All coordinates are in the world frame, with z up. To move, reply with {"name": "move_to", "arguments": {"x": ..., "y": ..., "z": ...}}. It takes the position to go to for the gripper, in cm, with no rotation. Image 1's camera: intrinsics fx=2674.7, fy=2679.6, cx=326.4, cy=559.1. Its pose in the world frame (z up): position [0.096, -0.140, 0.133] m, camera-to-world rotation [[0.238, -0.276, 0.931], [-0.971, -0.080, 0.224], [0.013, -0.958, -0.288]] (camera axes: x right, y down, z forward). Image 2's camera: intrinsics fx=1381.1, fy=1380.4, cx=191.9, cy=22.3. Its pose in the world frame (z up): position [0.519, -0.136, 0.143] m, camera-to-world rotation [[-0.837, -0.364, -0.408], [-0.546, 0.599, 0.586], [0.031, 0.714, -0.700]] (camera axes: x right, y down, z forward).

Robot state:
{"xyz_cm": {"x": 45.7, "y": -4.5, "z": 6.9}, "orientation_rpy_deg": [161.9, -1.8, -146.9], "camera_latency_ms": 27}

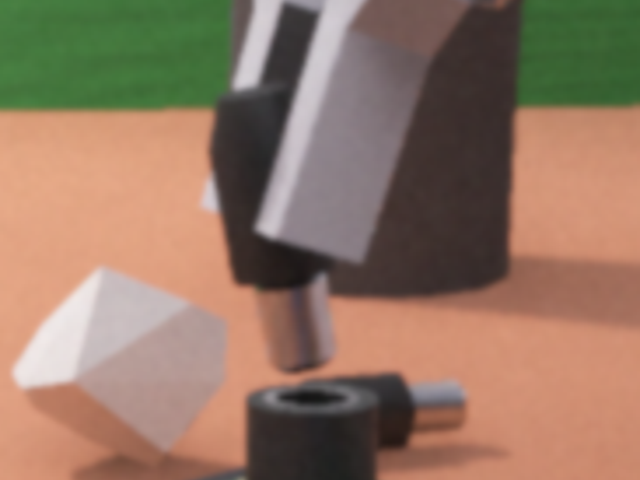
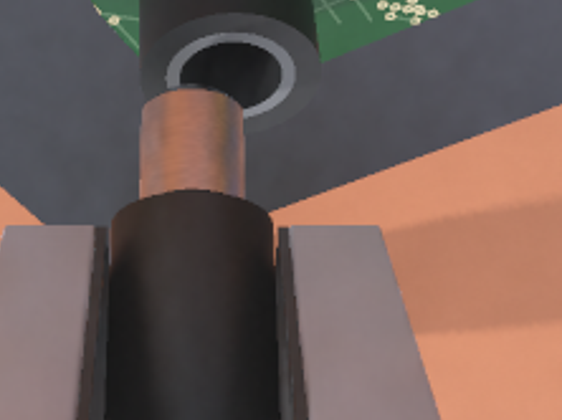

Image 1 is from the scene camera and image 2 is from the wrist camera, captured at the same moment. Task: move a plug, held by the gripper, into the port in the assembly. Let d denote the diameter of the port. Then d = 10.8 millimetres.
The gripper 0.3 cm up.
{"name": "move_to", "arguments": {"x": 45.7, "y": -4.5, "z": 7.2}}
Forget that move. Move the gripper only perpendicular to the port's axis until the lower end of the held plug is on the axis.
{"name": "move_to", "arguments": {"x": 45.3, "y": -4.7, "z": 6.9}}
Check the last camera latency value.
27 ms
